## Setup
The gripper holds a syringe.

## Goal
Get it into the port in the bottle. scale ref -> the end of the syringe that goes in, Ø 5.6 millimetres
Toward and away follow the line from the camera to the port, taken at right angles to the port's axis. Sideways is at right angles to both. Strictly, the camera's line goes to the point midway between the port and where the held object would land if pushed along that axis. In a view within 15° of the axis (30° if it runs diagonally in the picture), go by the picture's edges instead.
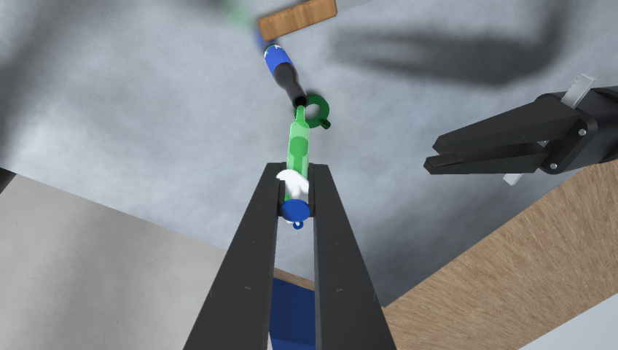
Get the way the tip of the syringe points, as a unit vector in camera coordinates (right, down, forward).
[0.02, -0.65, 0.76]
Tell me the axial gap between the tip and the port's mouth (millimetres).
2.7 mm
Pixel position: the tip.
(301, 108)
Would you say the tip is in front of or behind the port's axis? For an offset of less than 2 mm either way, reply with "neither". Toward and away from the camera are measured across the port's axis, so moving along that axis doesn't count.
Behind
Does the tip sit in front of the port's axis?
No
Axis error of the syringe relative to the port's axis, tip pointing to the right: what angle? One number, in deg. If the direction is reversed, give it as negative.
15
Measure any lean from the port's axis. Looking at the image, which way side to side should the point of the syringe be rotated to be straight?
Left
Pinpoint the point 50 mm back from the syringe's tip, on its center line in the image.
(298, 158)
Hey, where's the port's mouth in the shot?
(300, 101)
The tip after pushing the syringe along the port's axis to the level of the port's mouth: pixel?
(299, 106)
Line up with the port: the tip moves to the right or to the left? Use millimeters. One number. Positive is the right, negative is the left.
1.9
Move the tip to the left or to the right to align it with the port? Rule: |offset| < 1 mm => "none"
Right
